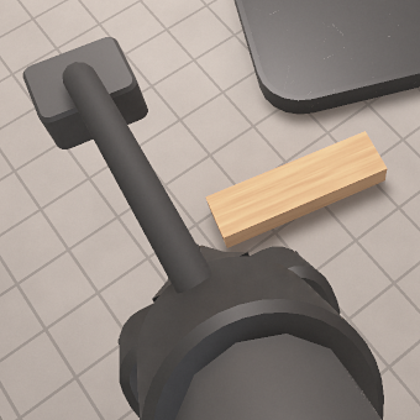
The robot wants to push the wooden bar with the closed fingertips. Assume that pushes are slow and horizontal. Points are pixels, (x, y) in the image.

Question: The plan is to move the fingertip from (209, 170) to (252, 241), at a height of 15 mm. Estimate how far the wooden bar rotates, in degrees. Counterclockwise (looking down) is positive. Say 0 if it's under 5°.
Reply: 38
